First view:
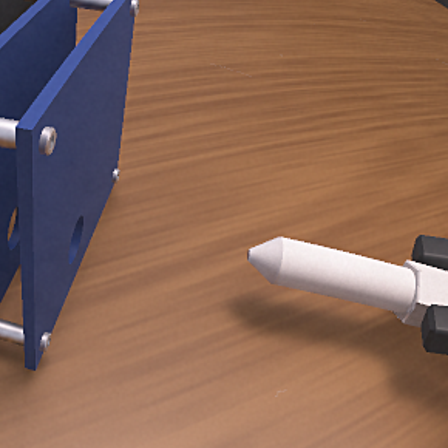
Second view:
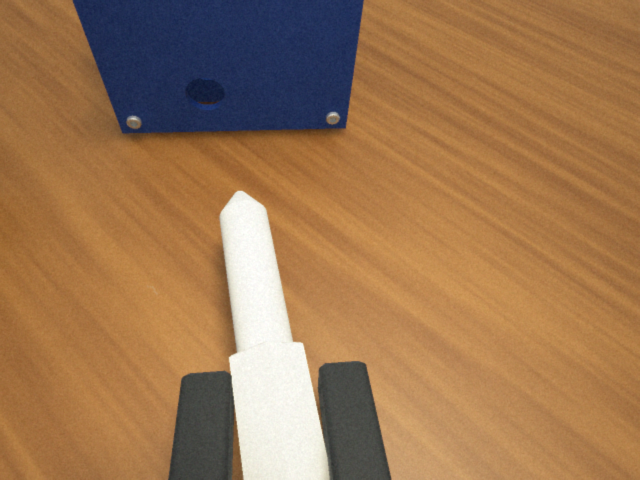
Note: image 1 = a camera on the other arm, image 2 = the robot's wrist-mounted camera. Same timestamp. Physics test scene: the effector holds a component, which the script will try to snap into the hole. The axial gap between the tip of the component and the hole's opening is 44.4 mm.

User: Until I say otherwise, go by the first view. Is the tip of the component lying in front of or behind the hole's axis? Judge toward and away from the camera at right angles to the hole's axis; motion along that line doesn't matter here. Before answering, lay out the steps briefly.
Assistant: The first view: leading end at (248, 254), hole at (76, 239)
The second view: leading end at (239, 194), hole at (205, 94)
Let g be the gap along the axis, d the offset away from the first view's camera, and s the offset downward in the first view
s ≈ -8.1 mm
In the first view it looks 45.0 mm out along the axis: 0.98 g + 0.18 d + 0.01 s = 45.0
In the second view it looks 11.0 mm across the axis (right is positive): 0.83 d - 0.55 s = 11.0
Solving: g = 44.6 mm, d = 7.9 mm
=> Behind
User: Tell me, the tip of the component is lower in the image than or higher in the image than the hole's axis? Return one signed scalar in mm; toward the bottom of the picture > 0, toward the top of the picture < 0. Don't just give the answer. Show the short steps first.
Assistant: Leading end at (248, 254), hole at (76, 239)
Gap along the axis ≈ 44.4 mm
Pushed straight in, it lands at (88, 211)
Its miss has a component of 30.6 px toward the top of the picture
Scale that way ≈ 3.76 px/mm
Offset = 30.6 / 3.76 = 8.1 mm
=> -8.1
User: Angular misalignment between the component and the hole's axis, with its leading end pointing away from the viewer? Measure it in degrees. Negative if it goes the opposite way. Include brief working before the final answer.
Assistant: Leading end at (248, 254)
50 mm back along its center line: (409, 292)
If it were straight, that would be at (412, 309)
The difference has a component of 6.0 px away from the viewer
At about 1.4 px/mm, that's 6.0 / 1.4 = 4.3 mm
Its rear end leans asin(4.3 / 50) = 5° that way, so its leading end points toward the viewer
=> -5
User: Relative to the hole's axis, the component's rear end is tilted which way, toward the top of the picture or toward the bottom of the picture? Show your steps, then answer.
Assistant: Leading end at (248, 254)
50 mm back along its center line: (409, 292)
If it were straight, that would be at (412, 309)
The difference has a component of 15.5 px toward the top of the picture
At about 3.54 px/mm, that's 15.5 / 3.54 = 4.4 mm
Its rear end leans asin(4.4 / 50) = 5° that way, so its leading end points toward the bottom of the picture
=> Up
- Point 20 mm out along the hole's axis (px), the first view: (151, 259)
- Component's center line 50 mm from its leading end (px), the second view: (268, 363)
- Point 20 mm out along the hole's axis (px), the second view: (203, 136)
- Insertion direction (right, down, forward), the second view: [-0.10, -0.82, 0.57]
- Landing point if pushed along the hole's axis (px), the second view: (239, 92)
